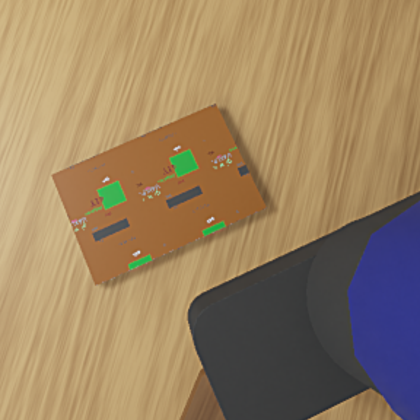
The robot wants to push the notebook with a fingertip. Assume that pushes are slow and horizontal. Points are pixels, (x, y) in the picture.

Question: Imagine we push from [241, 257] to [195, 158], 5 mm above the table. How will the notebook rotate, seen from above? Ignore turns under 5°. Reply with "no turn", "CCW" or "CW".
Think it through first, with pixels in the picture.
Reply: In the picture, it goes mostly up.
The center of mass is at [158, 192].
The push's line passes right of the center of mass.
Pushing up, right of the center of mass, turns it counterclockwise.
Answer: CCW
